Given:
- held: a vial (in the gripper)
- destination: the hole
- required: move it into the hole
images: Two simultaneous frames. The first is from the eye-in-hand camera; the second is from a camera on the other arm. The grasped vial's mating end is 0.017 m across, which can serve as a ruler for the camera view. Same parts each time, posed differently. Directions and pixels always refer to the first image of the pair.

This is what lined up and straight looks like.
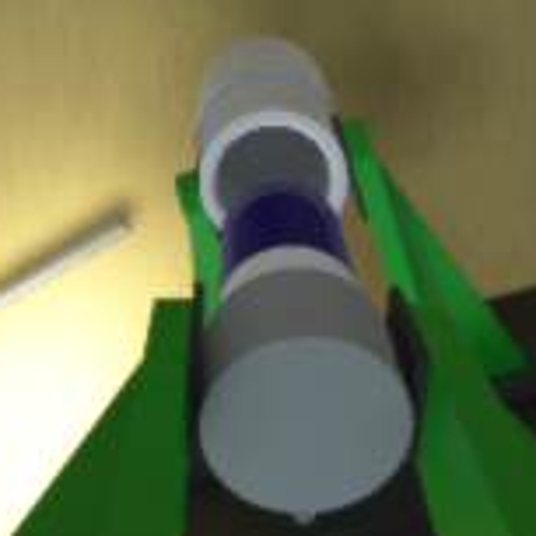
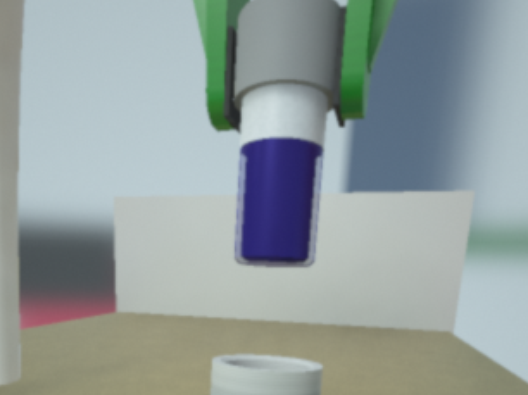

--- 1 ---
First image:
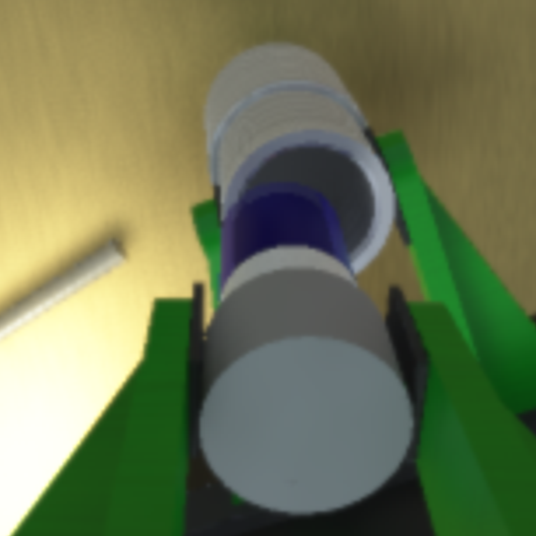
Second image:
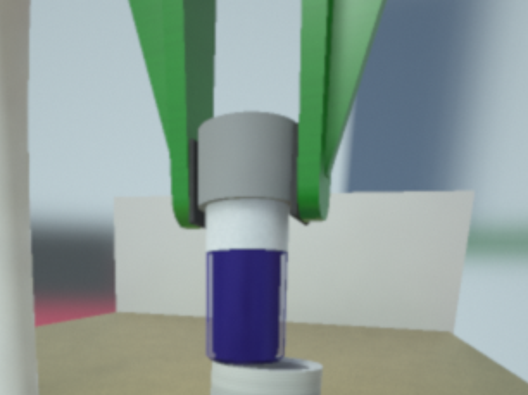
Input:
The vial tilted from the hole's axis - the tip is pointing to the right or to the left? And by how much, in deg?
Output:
Right, 2°

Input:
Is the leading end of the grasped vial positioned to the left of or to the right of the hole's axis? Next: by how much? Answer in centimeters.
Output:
Left, 0.48 cm

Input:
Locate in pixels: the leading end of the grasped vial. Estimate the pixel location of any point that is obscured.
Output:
(280,235)

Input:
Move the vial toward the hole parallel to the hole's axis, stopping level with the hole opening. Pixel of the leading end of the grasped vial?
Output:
(279,233)

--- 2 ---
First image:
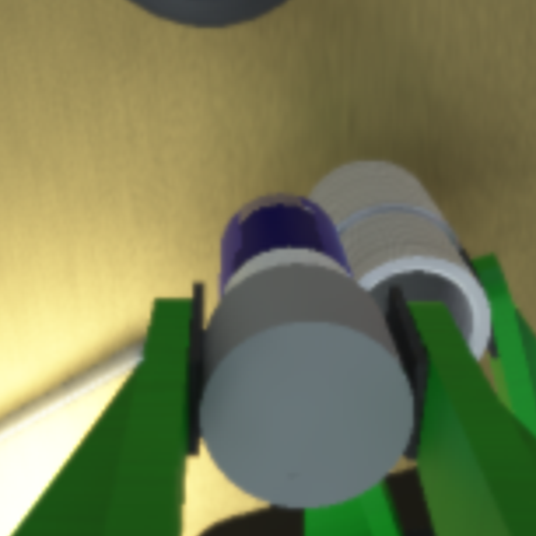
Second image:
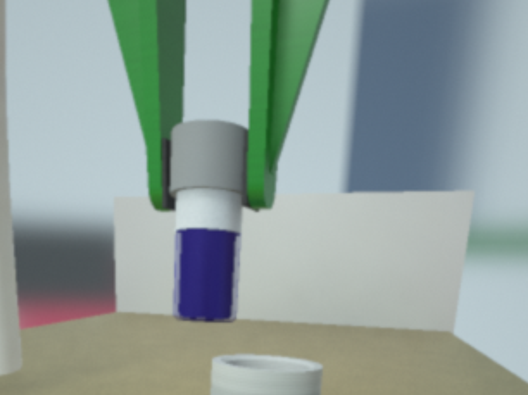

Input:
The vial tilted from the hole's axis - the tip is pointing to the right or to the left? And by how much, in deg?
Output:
0°

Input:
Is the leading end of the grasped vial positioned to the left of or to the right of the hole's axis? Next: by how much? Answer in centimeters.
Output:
Left, 1.52 cm

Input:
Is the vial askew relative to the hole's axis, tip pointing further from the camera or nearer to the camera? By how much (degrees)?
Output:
0°

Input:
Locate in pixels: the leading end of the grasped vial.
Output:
(279,248)

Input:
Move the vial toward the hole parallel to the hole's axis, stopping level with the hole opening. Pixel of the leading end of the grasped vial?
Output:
(277,231)
